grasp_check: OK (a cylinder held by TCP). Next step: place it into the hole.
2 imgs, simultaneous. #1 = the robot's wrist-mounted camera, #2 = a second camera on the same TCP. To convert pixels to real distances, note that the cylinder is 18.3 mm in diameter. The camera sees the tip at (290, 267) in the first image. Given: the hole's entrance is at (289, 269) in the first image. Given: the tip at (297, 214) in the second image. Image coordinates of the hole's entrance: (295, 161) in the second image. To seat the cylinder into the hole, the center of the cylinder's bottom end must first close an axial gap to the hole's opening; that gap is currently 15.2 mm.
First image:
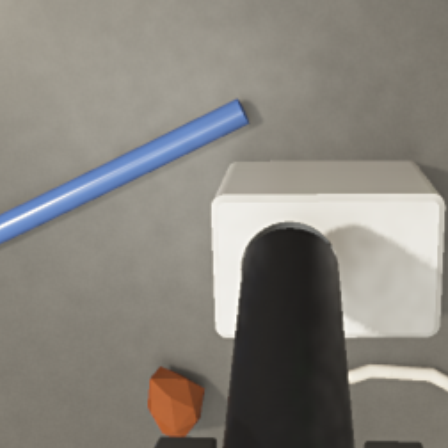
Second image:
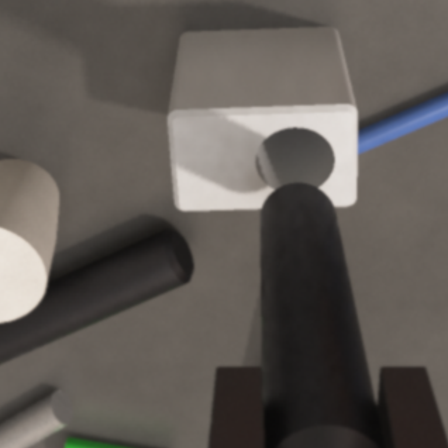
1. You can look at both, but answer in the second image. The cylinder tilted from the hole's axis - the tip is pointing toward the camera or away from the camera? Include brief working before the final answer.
If it were straight, the cylinder would be seen about 38° from end-on
It's seen about 26° from end-on
Its back end leans 38 - 26 = 12° toward the camera, so its tip points away from the camera
So: Away
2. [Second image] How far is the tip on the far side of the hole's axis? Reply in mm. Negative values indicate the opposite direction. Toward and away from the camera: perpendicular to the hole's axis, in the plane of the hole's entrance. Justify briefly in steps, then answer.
The second image: tip at (297, 214), hole at (295, 161)
The first image: tip at (290, 267), hole at (289, 269)
Let g be the gap along the axis, d the offset away from the second image's camera, and s the offset to the right in the second image
s ≈ -0.7 mm
In the second image it looks 12.5 mm out along the axis: 0.57 g + 0.82 d = 12.5
In the first image it looks -0.5 mm out along the axis: 0.26 g - 0.96 d + 0.11 s = -0.5
Solving: g = 15.3 mm, d = 4.6 mm
So: 4.6
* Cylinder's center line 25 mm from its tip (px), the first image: (289, 335)
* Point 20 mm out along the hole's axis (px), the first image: (288, 298)
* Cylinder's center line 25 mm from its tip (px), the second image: (303, 269)
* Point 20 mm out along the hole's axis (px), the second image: (300, 211)
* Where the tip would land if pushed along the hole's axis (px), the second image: (294, 176)
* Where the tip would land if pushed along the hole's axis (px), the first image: (291, 247)
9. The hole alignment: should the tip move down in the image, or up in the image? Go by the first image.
Down
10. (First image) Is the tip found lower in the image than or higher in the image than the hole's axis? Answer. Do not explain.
Higher
